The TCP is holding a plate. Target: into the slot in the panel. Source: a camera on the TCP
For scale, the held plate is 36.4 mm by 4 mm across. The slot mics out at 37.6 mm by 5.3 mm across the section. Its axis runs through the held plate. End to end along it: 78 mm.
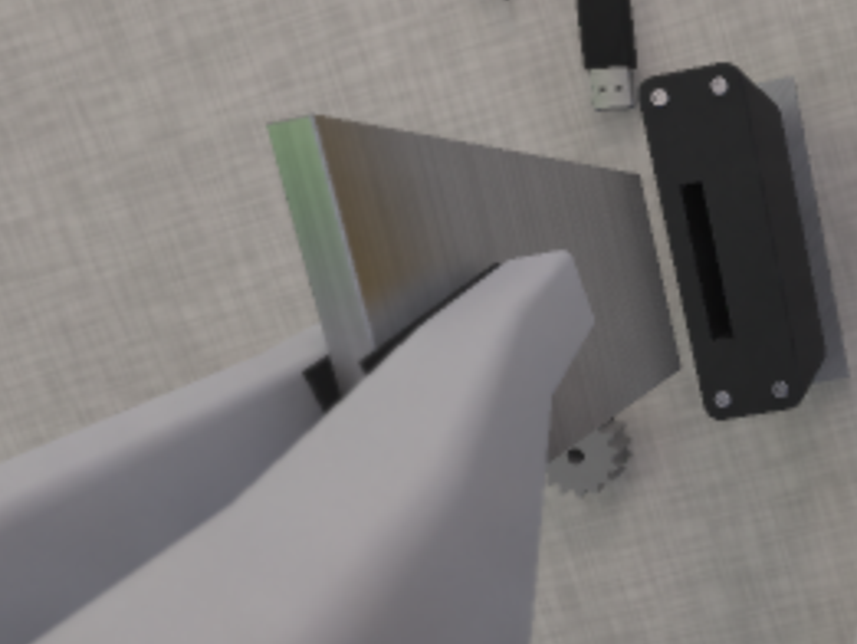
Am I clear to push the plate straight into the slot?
Yes. It's lined up and straight, so push it straight in.
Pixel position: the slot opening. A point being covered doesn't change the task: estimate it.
(706, 262)
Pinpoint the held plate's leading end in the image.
(651, 274)
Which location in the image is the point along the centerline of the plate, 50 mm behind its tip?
(518, 304)
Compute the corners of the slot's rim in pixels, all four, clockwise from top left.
(679, 185), (701, 181), (733, 337), (712, 341)
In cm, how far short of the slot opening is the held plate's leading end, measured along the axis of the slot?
Can't tell exactly from nearly end-on: about 3.80 to 5.70 cm. A look from the side would settle it.
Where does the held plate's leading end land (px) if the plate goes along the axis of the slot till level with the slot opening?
(706, 262)
